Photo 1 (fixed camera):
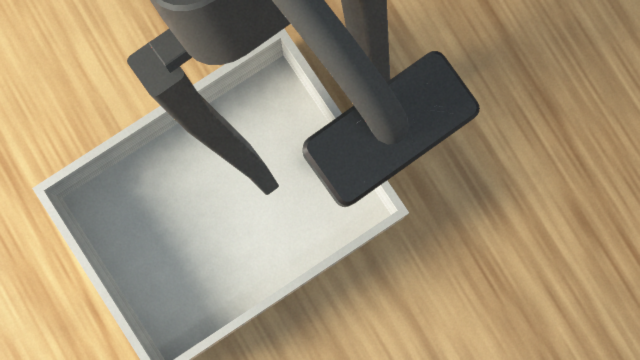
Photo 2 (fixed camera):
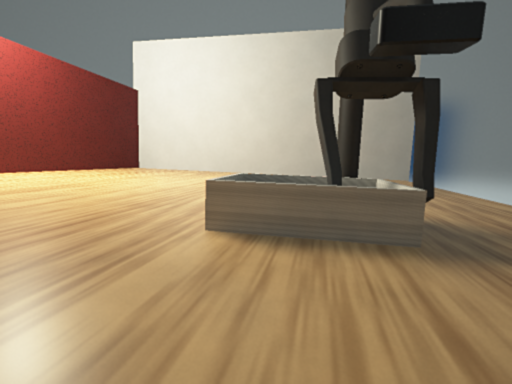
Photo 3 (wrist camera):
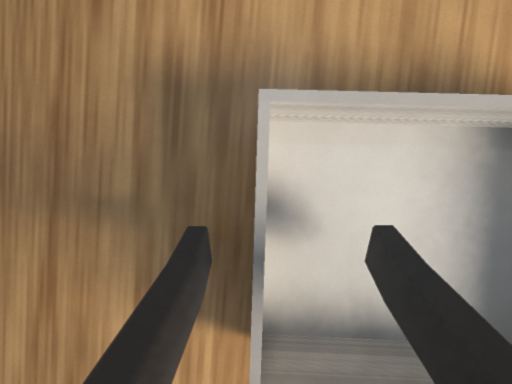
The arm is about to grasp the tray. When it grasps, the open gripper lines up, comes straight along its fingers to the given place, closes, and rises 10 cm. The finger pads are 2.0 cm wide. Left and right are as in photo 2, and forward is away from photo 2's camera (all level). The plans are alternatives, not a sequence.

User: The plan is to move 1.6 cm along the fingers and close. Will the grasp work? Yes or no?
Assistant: Yes

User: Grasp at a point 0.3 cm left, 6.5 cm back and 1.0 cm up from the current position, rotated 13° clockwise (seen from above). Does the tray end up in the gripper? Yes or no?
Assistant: No

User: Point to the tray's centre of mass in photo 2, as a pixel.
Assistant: (306, 207)

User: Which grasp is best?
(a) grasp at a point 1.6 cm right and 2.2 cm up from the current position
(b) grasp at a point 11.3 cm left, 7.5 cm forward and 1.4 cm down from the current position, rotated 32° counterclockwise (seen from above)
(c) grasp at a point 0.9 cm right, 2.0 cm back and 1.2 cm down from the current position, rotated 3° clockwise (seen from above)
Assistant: (c)

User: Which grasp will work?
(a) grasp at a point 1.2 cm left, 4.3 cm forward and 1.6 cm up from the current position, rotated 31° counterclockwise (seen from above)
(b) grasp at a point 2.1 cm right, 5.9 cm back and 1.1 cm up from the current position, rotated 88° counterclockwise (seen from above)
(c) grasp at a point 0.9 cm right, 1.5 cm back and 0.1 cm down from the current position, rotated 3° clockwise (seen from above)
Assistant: (c)

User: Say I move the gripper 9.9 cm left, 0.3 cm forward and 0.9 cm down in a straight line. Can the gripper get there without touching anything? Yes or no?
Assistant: No

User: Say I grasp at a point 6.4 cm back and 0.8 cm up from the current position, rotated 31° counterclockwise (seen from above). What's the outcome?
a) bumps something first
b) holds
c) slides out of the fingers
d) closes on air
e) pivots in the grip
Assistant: c

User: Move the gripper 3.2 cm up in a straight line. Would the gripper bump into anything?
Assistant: No.

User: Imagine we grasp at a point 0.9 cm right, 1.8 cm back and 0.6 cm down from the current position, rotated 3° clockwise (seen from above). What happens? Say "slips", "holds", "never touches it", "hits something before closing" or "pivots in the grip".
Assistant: holds

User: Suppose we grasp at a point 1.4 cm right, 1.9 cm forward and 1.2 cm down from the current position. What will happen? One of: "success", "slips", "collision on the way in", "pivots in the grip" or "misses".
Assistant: success
